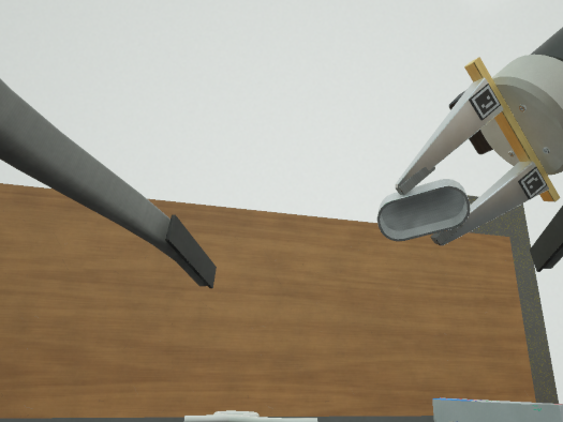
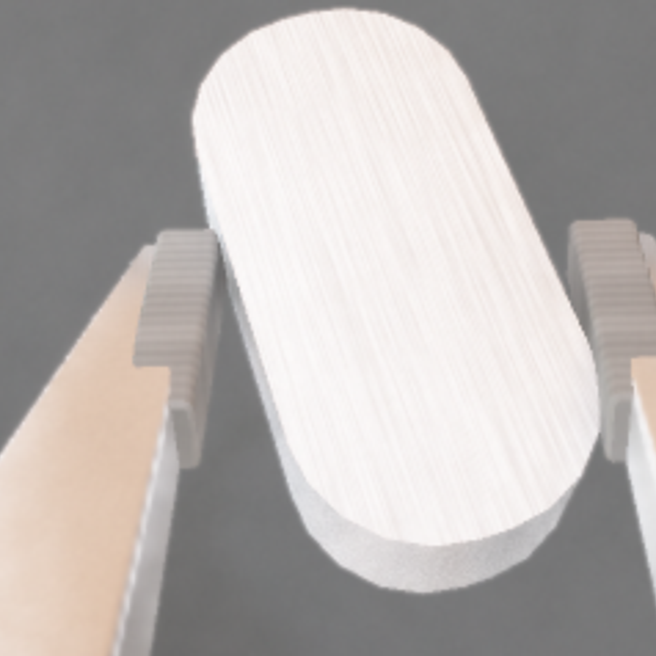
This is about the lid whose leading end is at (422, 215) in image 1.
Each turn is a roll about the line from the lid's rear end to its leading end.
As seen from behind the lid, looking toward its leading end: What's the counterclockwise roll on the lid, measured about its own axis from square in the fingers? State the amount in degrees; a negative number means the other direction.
18

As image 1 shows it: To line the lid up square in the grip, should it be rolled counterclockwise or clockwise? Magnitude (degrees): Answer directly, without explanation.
18° counterclockwise

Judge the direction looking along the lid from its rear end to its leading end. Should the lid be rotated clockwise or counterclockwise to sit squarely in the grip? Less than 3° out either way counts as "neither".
Clockwise

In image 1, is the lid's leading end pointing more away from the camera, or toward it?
Toward
